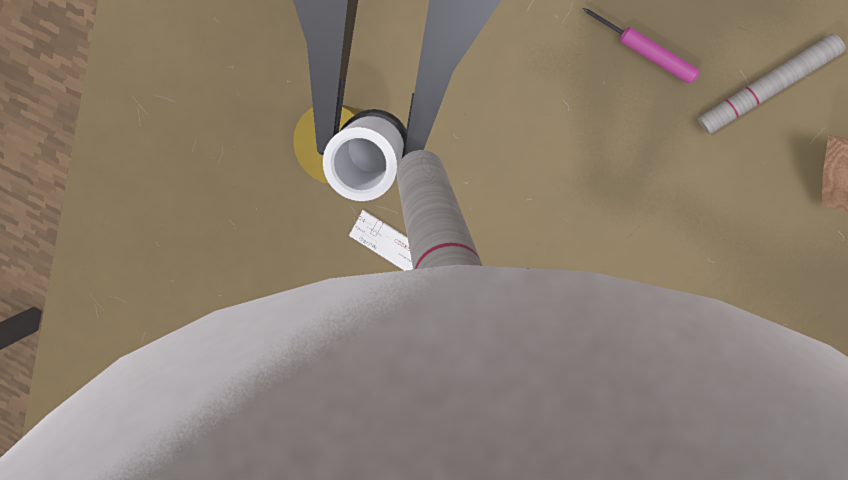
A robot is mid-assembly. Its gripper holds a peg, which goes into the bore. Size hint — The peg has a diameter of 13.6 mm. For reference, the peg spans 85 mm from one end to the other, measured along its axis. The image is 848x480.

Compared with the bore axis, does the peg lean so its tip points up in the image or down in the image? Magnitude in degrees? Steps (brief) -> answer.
Tip at [420, 172]
30 mm back along its center line: [434, 221]
If it were straight, that would be at [413, 202]
The difference has a component of 20.0 px down in the image
At about 4.13 px/mm, that's 20.0 / 4.13 = 4.8 mm
Its back end leans asin(4.8 / 30) = 9° that way, so its tip points up in the image
Answer: up, 9°
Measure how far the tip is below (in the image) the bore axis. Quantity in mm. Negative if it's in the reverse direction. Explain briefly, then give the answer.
Tip at [420, 172], bore at [359, 165]
Gap along the axis ≈ 4.1 mm
Pushed straight in, it lands at [421, 169]
Its miss has a component of 4.1 px down in the image
Scale that way ≈ 3.4 px/mm
Offset = 4.1 / 3.4 = 1.2 mm
Answer: 1.2
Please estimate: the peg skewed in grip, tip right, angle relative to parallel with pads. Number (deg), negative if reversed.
-9
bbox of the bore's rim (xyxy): [333, 138, 386, 191]
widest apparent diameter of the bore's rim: 54 px
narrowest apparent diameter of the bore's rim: 51 px
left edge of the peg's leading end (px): [396, 174]
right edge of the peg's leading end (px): [444, 171]
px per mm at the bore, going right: 3.4
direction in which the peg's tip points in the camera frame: [-0.11, -0.49, 0.86]
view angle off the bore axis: 15°
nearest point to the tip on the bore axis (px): [357, 168]
